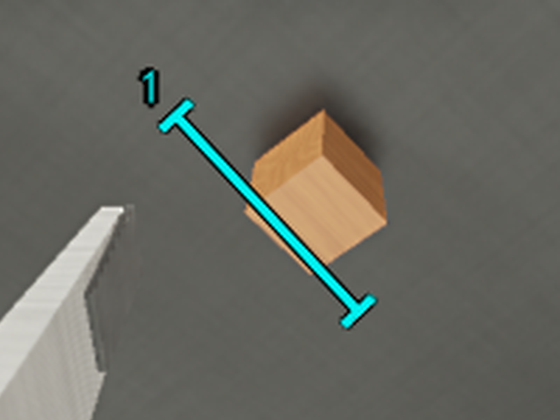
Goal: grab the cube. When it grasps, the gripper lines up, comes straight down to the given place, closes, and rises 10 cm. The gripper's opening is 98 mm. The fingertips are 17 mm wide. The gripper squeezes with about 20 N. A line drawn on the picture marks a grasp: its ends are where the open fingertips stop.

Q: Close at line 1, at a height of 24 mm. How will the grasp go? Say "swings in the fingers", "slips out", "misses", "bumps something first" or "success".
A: success
